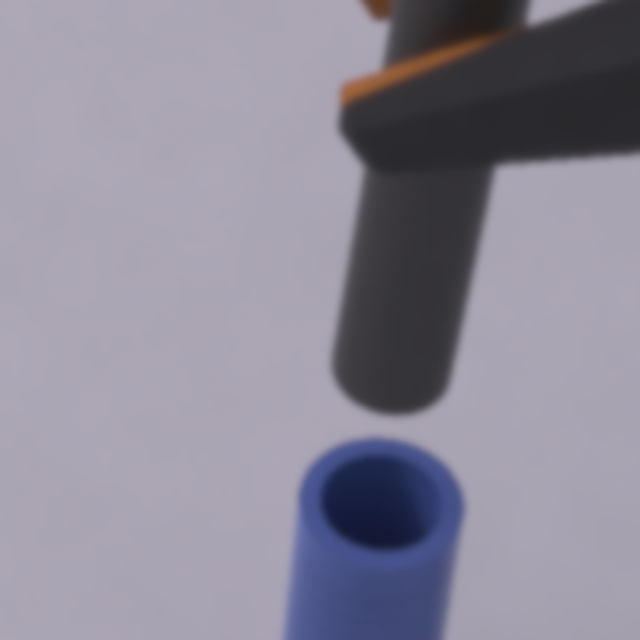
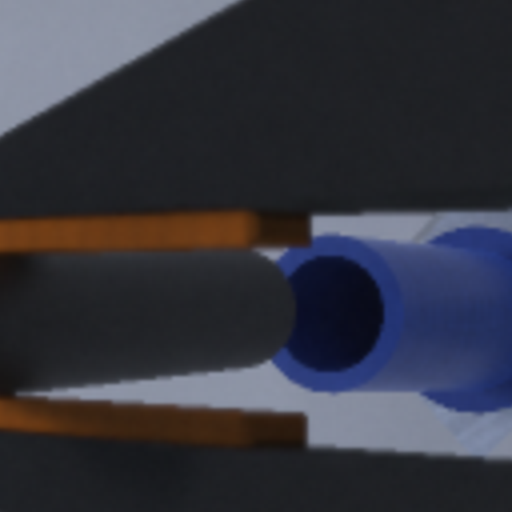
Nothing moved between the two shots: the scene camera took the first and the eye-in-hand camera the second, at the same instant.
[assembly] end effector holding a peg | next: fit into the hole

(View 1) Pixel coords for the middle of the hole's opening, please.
(381, 502)
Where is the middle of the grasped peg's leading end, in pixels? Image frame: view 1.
(390, 375)
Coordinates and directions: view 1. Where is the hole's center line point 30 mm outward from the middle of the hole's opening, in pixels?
(419, 224)
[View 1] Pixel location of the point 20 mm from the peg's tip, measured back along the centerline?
(425, 191)
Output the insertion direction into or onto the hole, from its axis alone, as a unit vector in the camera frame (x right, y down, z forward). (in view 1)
[-0.03, 0.63, 0.78]
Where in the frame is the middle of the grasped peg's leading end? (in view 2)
(244, 308)
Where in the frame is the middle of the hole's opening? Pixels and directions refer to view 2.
(329, 313)
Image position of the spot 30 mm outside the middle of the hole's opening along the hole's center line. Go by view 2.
(152, 306)
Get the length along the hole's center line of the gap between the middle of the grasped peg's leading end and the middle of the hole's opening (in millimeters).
14.1
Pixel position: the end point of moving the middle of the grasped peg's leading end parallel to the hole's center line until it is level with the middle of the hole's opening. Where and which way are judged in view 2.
(322, 311)
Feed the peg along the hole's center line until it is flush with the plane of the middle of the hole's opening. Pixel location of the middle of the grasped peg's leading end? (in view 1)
(373, 500)
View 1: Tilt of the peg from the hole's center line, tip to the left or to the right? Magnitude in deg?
2° left
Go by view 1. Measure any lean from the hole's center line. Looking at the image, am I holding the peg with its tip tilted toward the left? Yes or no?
Yes
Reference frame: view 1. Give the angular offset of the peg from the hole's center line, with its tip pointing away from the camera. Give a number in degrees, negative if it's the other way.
2
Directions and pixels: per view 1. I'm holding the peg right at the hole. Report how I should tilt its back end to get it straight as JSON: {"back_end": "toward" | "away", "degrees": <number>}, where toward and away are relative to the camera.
{"back_end": "away", "degrees": 2}
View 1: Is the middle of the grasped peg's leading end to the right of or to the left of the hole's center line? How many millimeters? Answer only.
0.6 mm left
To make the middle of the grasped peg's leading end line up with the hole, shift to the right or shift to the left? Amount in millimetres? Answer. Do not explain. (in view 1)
0.6 mm right
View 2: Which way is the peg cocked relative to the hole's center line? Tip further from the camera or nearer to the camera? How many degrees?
2° further
